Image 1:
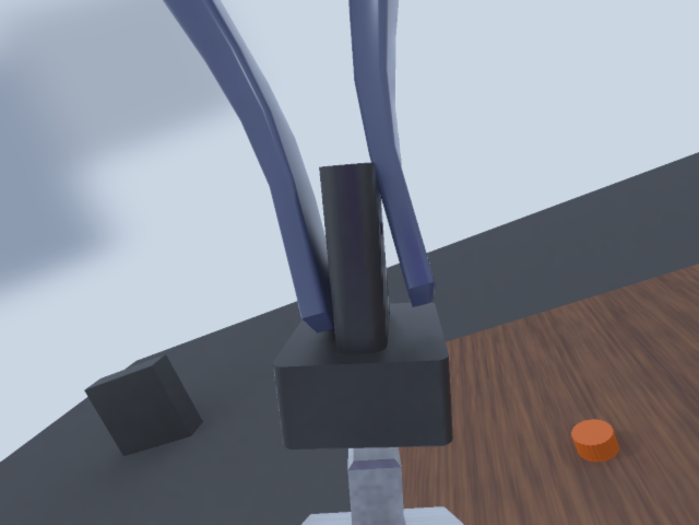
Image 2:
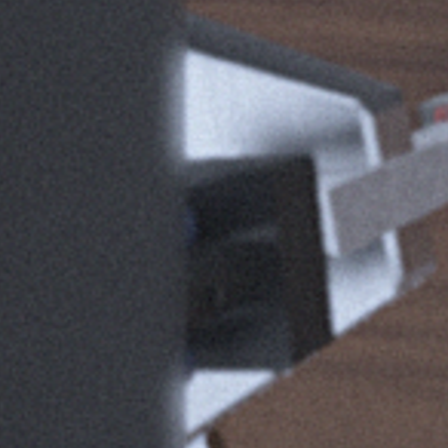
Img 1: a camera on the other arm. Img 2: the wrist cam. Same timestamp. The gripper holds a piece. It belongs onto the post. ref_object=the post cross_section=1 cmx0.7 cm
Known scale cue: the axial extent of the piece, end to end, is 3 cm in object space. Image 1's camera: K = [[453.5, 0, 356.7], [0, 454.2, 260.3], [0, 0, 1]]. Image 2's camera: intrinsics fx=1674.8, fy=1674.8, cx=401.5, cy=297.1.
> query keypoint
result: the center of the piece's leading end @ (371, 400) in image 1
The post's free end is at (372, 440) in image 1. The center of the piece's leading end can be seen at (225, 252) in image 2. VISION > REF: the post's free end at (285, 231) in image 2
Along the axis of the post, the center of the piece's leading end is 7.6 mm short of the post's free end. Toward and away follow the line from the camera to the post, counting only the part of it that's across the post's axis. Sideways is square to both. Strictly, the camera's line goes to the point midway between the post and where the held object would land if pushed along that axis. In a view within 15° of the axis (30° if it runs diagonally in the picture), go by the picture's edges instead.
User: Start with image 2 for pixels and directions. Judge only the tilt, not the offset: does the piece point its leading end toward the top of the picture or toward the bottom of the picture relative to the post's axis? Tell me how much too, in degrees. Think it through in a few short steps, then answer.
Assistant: Leading end at (225, 252)
10 mm back along its center line: (174, 274)
If it were straight, that would be at (171, 276)
The difference has a component of 1.4 px toward the top of the picture
At about 10.96 px/mm, that's 1.4 / 10.96 = 0.1 mm
Its tail end leans asin(0.1 / 10) = 1° that way, so its leading end points toward the bottom of the picture
Answer: down, 1 deg

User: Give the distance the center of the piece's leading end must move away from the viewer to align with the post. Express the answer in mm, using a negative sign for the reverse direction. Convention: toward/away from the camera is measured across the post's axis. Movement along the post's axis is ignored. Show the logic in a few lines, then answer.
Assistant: Image 2: leading end at (225, 252), post at (285, 231)
Image 1: leading end at (371, 400), post at (372, 440)
Let g be the gap along the axis, d the offset away from image 2's camera, and s the offset downward in image 2
s ≈ -0.5 mm
In image 2 it looks 6.1 mm out along the axis: 0.5 g + 0.87 d = 6.1
In image 1 it looks 4.9 mm out along the axis: 0.83 g - 0.53 d + 0.14 s = 4.9
Solving: g = 7.7 mm, d = 2.6 mm
Answer: -2.6

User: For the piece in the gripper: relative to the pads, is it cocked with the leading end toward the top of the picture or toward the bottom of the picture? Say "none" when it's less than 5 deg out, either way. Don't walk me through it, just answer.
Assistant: up

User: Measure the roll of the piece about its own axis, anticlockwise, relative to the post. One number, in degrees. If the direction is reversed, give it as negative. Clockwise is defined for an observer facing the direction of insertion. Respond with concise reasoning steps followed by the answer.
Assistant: Across its leading end, its midline runs from (214, 156) to (236, 347)
Matched to the post, that would run from (206, 157) to (244, 346)
So it's rolled about 5° clockwise
Answer: -5

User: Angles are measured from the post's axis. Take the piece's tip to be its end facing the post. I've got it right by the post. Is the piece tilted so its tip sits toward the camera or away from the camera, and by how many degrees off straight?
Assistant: Tip away from the camera, 2°

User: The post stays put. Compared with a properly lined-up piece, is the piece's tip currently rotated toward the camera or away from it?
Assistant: The tip is rotated 2° away from the camera.

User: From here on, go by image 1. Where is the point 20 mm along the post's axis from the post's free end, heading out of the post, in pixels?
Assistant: (364, 303)

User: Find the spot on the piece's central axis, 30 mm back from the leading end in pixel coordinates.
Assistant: (352, 166)

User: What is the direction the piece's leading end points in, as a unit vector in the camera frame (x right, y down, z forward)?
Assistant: [0.08, 0.98, 0.18]

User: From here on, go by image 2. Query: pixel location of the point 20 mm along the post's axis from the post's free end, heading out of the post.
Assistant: (183, 277)

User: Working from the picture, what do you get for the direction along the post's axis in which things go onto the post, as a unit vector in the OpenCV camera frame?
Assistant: [0.40, -0.24, 0.89]

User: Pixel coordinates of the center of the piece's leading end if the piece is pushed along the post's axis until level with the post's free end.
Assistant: (262, 236)

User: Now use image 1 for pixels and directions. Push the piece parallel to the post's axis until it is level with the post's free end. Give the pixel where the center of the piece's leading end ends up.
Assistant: (375, 452)
